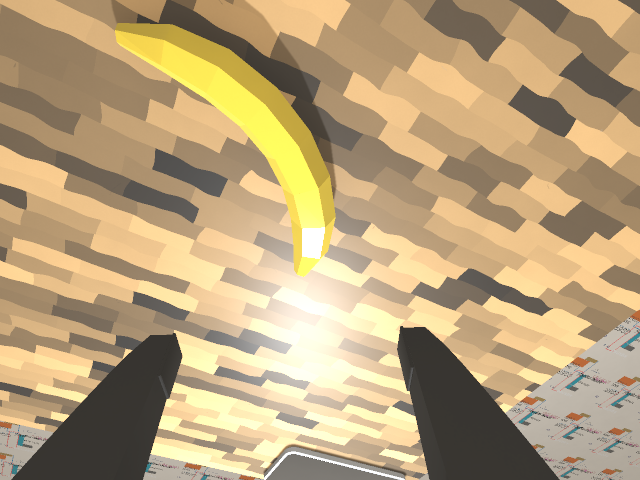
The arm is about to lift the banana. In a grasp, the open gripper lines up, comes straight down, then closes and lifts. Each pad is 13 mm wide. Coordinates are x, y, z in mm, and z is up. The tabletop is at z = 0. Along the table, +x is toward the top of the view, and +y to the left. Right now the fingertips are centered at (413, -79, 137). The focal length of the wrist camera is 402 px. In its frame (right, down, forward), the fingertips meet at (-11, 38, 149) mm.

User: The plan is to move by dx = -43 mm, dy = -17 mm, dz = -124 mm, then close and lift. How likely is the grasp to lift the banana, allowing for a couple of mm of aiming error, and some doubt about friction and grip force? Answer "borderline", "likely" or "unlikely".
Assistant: borderline
